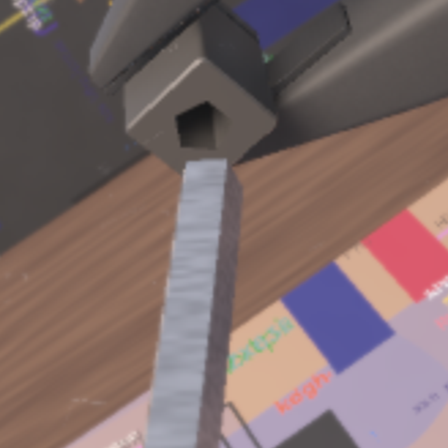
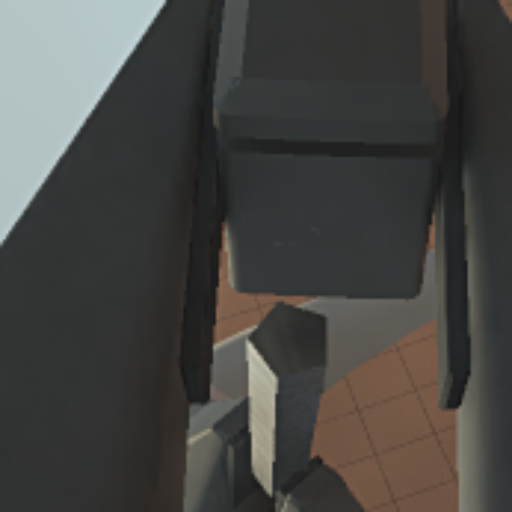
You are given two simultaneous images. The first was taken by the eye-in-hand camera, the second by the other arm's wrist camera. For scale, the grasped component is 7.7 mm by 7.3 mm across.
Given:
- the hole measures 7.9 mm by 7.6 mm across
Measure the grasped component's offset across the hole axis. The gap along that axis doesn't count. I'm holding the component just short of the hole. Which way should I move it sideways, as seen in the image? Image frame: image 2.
Right.
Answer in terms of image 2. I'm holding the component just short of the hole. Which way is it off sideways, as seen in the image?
Left.
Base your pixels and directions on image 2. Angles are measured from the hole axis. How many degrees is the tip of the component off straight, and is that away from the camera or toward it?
10°, toward the camera
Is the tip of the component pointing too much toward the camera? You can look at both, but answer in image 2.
Yes
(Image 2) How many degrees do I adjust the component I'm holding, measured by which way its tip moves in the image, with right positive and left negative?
-2°
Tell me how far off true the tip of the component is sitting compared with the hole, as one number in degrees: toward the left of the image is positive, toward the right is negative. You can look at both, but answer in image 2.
-2°
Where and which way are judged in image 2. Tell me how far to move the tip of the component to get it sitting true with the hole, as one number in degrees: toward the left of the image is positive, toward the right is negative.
2°
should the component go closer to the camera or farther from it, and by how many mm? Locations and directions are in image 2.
farther from the camera, 2.5 mm
